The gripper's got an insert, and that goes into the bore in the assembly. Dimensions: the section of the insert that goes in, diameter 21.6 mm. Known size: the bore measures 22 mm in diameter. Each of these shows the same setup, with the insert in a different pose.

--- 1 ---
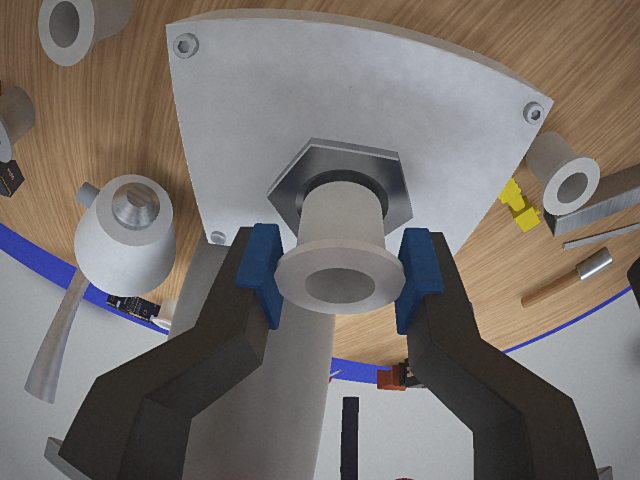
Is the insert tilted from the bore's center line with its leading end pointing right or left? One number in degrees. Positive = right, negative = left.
0.0

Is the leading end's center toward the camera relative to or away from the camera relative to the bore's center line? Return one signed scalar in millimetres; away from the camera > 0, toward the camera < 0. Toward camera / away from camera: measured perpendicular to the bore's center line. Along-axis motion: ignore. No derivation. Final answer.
0.0

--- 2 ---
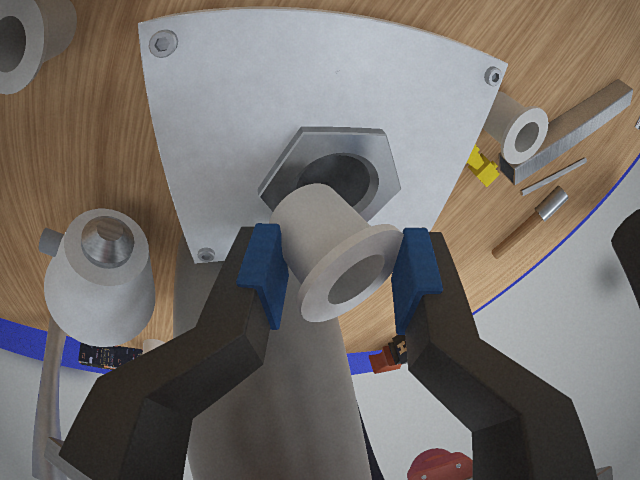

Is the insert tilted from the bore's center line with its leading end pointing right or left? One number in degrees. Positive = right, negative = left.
-19.0

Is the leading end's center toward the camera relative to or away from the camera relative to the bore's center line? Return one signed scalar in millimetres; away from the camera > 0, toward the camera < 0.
0.5

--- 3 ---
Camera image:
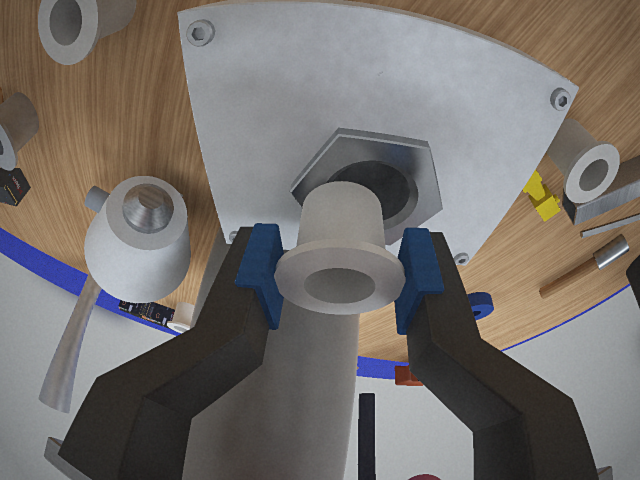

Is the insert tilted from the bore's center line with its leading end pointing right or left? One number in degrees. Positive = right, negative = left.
0.3

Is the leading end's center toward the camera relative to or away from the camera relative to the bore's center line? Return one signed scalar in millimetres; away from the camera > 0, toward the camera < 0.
3.3

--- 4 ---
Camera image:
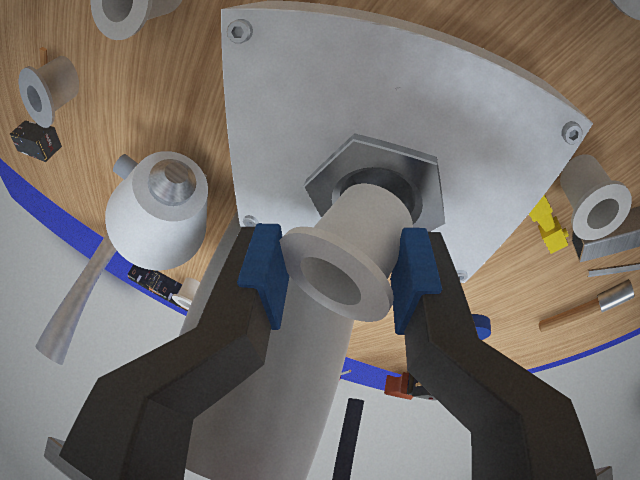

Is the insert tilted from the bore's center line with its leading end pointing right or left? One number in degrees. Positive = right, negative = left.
19.9

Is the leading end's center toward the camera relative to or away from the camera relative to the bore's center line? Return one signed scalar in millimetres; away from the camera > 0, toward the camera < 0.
0.0

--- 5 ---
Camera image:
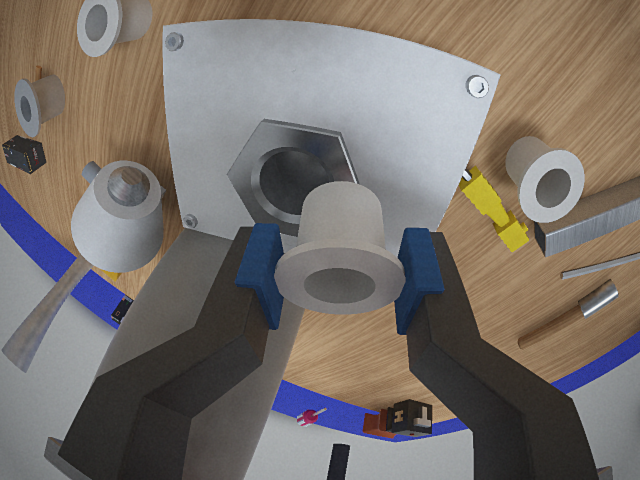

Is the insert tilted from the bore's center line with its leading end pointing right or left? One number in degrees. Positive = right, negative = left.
-9.4
